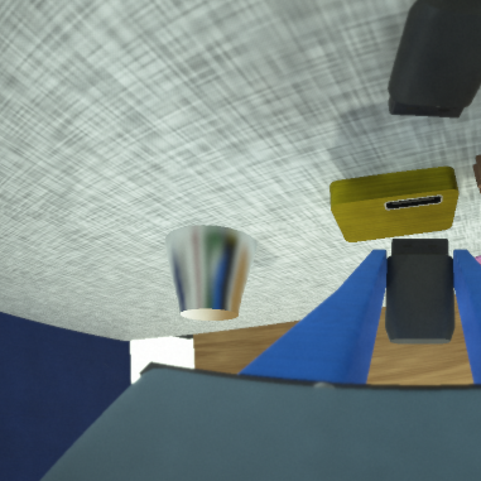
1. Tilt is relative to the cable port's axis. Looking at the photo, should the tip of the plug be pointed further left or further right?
It should be pointed further left.

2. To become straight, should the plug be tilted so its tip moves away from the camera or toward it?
It should be tilted so its tip moves toward the camera.

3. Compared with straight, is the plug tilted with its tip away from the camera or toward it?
It's tilted with its tip away from the camera.

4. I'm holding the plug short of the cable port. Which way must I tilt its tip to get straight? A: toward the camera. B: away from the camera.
A
